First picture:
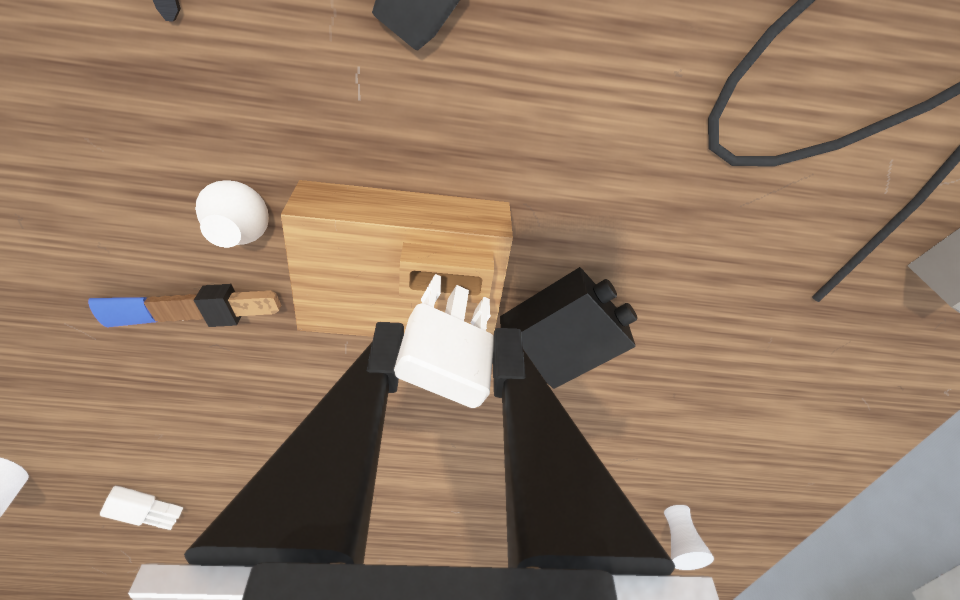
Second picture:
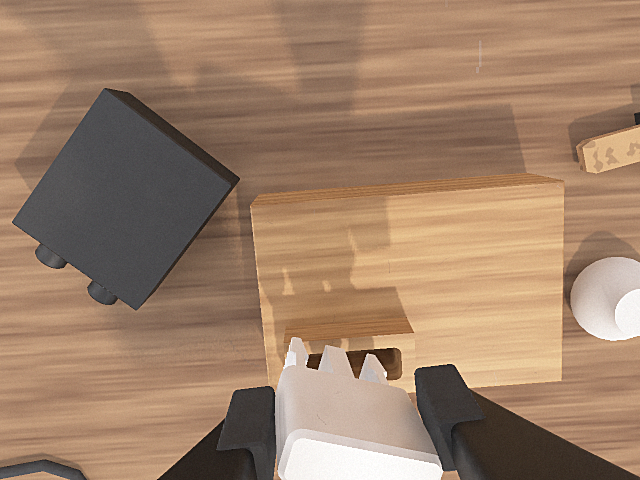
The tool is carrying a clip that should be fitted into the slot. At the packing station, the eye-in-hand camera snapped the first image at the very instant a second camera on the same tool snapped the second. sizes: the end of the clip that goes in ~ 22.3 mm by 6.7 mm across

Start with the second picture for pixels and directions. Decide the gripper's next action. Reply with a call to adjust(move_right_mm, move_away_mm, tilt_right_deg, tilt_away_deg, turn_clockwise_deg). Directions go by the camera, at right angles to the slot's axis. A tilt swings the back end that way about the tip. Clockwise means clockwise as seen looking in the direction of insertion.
adjust(4.4, 3.1, -5, -2, -20)

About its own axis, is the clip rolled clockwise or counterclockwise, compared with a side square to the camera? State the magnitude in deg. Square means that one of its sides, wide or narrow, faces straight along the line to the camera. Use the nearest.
clockwise, 31°

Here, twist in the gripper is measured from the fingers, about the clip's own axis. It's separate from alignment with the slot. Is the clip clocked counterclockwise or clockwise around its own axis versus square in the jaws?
clockwise
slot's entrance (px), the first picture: (445, 283)
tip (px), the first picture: (458, 293)
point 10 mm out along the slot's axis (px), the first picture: (444, 303)
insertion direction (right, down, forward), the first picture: [-0.01, -0.65, 0.76]
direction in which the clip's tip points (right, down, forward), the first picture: [0.08, -0.62, 0.78]
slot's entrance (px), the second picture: (350, 367)
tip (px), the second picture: (330, 359)
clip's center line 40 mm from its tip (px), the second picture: (362, 469)
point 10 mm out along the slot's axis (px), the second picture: (354, 387)
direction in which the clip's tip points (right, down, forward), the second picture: [-0.11, -0.22, 0.97]
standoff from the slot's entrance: 1.1 mm
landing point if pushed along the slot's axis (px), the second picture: (330, 357)
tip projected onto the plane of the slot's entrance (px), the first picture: (458, 291)

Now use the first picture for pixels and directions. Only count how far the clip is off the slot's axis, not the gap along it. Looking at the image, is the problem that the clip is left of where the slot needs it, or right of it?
It's right of it.

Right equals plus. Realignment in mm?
-4.4 mm
